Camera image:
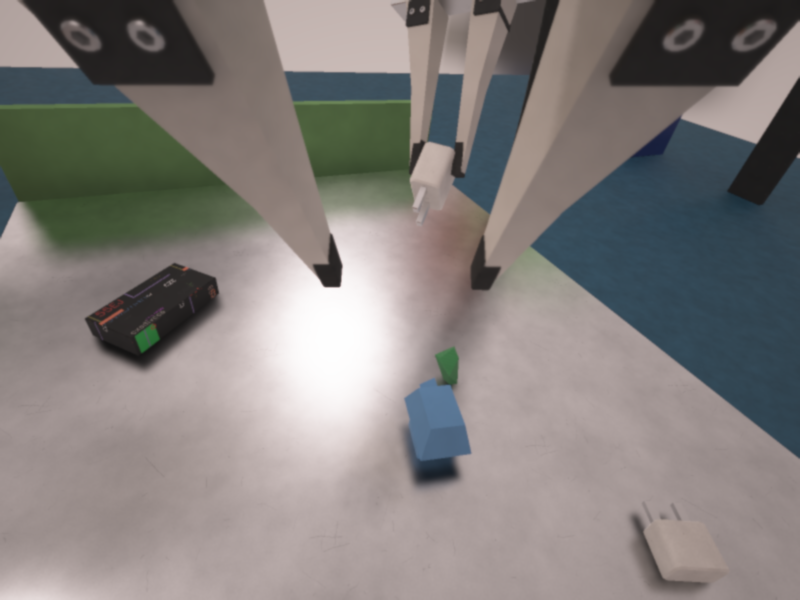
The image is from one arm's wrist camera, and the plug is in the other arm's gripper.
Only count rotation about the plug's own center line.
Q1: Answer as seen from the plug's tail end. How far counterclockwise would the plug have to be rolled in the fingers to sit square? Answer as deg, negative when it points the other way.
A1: -16

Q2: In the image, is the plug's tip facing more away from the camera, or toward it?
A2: Toward

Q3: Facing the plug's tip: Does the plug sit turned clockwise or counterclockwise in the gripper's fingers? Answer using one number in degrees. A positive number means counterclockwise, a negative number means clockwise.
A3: -16

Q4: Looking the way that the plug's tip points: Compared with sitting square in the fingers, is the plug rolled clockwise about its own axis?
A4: No

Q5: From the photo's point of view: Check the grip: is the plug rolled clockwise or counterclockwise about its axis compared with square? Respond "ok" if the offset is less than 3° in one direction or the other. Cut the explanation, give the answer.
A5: Clockwise
